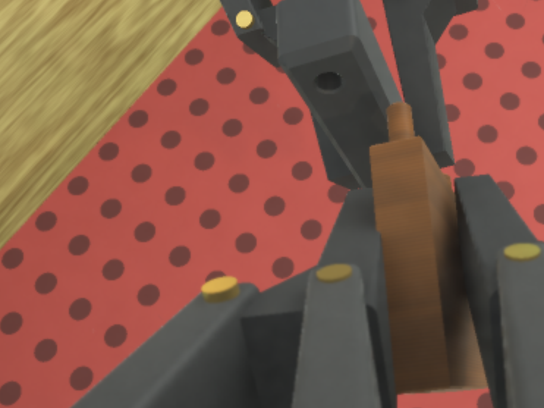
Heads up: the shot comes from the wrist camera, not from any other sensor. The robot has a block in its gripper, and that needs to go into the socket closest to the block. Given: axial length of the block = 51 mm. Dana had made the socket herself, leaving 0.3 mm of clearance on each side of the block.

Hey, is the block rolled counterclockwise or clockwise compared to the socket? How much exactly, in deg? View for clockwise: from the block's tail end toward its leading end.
1 degree counterclockwise
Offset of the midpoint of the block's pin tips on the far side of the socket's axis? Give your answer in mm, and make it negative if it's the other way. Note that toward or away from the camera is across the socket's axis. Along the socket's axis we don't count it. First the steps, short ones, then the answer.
Leading end at (422, 146), socket at (361, 138)
Gap along the axis ≈ 6.0 mm
Pushed straight in, it lands at (419, 123)
Its miss has a component of 6.4 px towards the camera
Scale that way ≈ 2.71 px/mm
Offset = 6.4 / 2.71 = 2.4 mm
Final answer: -2.4
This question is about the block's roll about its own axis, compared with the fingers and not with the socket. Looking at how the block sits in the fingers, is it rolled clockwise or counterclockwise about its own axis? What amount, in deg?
11 degrees counterclockwise
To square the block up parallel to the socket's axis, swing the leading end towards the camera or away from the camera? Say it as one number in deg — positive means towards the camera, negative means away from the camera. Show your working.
If it were straight, the block would be seen about 55° from end-on
It's seen about 66° from end-on
Its tail end leans 66 - 55 = 11° away from the camera, so its leading end points towards the camera
Final answer: -11
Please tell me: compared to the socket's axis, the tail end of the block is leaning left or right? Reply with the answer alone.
Left
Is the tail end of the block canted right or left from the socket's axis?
Left
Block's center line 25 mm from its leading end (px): (436, 259)
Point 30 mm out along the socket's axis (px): (374, 260)
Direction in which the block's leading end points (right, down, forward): [-0.10, -0.95, 0.30]
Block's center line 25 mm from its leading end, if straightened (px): (440, 251)
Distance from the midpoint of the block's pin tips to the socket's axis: 13.3 mm
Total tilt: 11 degrees
